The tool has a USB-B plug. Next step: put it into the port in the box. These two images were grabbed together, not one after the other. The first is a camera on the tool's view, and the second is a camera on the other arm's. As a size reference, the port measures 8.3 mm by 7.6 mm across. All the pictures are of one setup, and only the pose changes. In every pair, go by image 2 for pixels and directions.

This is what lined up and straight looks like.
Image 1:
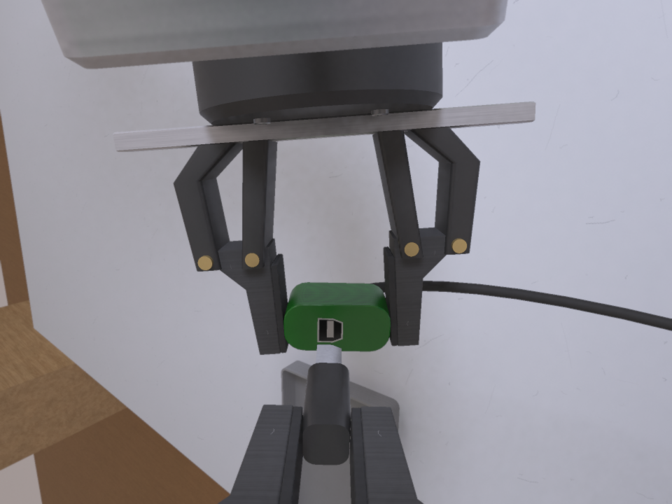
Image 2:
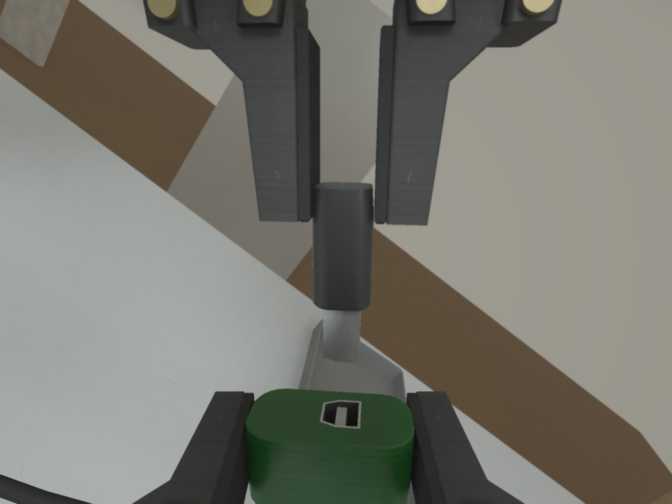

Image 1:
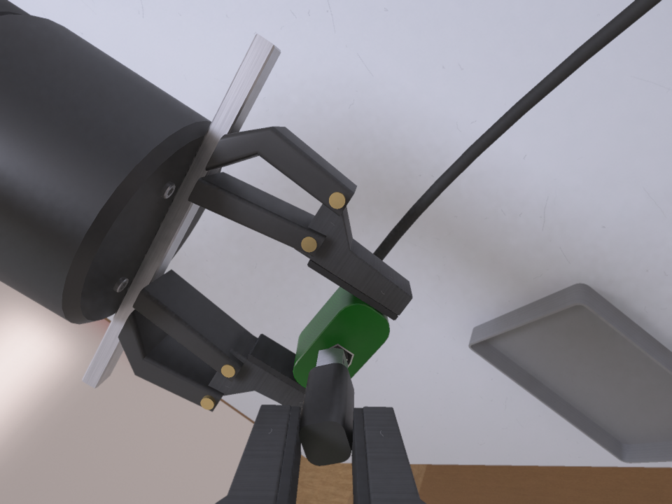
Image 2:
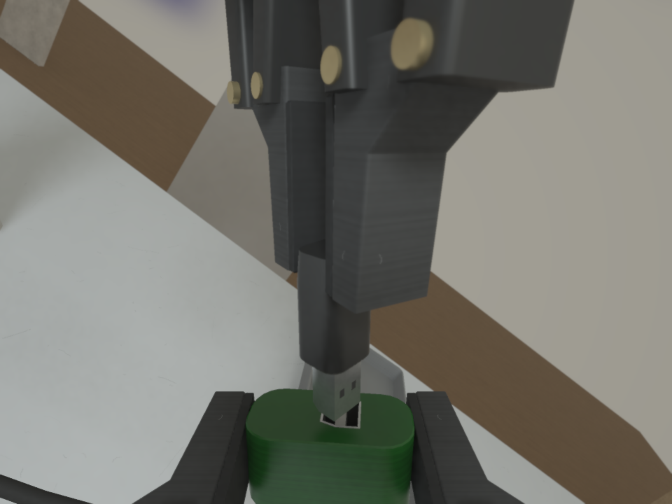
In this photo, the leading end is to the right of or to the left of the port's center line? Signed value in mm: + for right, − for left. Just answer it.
-1.4
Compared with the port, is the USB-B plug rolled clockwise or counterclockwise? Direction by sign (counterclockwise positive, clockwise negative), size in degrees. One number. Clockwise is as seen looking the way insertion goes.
-37
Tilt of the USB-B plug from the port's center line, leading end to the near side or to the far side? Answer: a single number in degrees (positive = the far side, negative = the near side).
4
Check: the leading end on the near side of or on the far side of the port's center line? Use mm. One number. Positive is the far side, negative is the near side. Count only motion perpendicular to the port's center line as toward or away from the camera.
-2.2
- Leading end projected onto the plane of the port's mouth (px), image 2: (334, 419)
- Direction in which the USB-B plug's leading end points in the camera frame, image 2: [0.00, 0.95, 0.32]

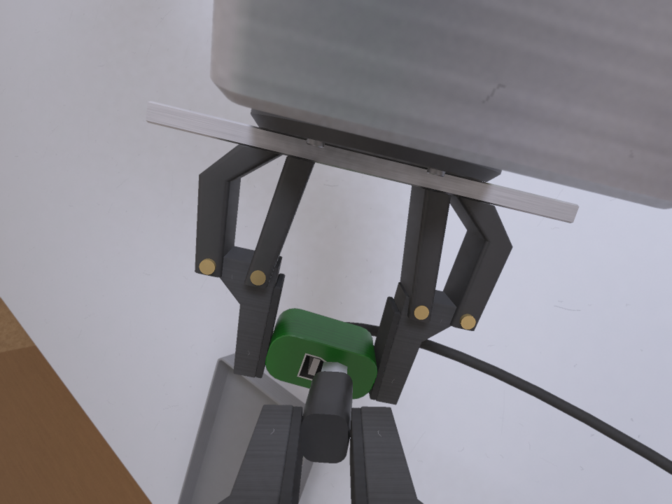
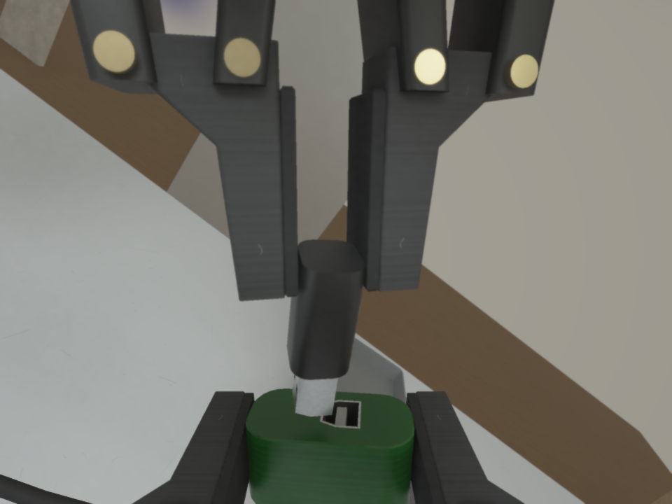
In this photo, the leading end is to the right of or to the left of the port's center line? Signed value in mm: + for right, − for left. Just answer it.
-6.4
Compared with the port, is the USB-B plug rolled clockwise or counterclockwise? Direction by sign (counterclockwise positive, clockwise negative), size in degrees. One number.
17
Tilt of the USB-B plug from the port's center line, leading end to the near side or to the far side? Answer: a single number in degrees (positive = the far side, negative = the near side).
12
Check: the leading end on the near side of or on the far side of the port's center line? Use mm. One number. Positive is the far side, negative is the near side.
-2.9
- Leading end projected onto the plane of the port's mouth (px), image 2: (311, 422)
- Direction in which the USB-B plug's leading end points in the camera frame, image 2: [-0.12, 0.88, 0.45]

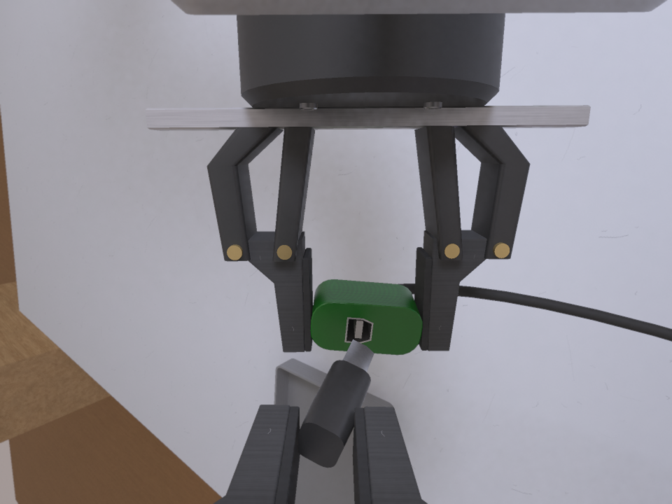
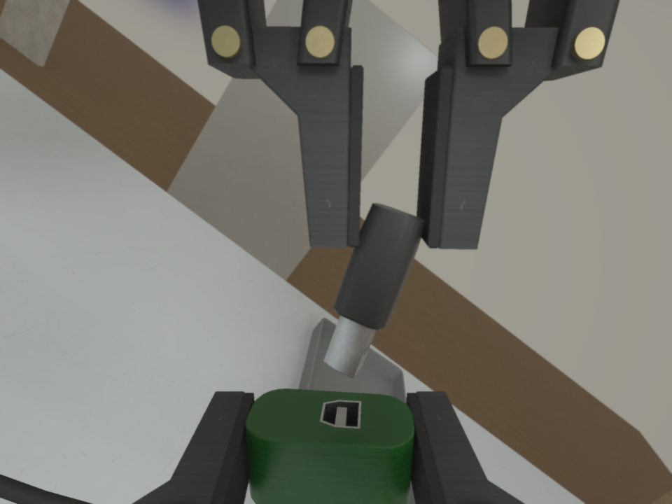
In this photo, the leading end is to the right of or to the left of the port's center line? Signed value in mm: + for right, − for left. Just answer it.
0.2
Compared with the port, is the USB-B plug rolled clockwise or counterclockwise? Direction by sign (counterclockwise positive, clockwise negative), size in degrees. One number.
-14
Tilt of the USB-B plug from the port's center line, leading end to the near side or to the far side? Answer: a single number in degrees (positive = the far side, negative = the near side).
-4
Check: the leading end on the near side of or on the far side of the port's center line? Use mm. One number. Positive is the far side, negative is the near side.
1.3
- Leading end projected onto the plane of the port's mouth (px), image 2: (341, 409)
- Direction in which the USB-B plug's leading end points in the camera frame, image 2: [-0.33, 0.93, 0.20]
